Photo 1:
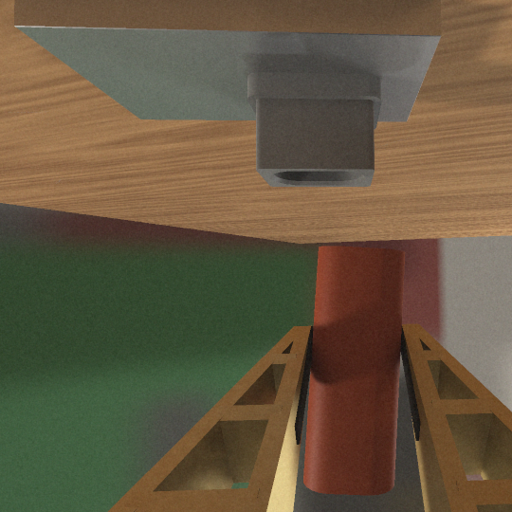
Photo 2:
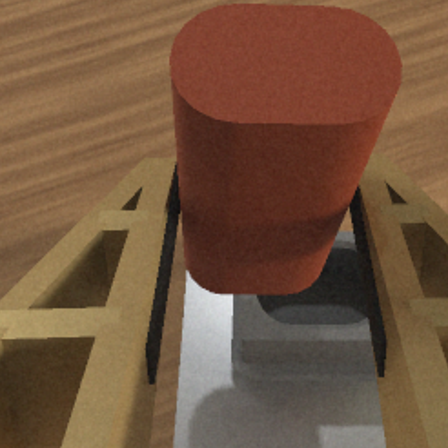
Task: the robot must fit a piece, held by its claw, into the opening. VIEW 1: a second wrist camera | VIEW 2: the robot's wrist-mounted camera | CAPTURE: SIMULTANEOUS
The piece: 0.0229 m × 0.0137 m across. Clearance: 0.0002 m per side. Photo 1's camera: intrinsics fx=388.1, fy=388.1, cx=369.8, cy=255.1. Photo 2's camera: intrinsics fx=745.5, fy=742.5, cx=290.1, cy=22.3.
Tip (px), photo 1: [362, 250]
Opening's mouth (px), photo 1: [318, 178]
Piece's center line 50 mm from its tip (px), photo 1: [351, 446]
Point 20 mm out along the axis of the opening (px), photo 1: [319, 253]
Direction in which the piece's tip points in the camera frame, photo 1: [0.05, -0.99, 0.09]
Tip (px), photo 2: [255, 251]
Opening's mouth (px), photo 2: [318, 283]
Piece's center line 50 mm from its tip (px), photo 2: [280, 101]
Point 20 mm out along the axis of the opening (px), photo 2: [325, 242]
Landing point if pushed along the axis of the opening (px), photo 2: [256, 289]
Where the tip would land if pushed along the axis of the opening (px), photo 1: [361, 177]
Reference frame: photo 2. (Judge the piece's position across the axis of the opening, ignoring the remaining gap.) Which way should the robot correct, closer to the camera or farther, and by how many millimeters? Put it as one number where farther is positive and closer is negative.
+1.9 mm
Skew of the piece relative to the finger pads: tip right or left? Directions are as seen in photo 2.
Left
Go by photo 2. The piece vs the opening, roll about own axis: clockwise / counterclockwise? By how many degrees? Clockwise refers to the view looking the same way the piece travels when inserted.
Counterclockwise, 1°
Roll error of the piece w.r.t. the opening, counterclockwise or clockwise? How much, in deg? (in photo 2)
Counterclockwise, 1°
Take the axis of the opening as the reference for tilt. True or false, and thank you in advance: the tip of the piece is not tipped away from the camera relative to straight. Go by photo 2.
False
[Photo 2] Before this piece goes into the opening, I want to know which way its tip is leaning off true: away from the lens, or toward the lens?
Away from the lens
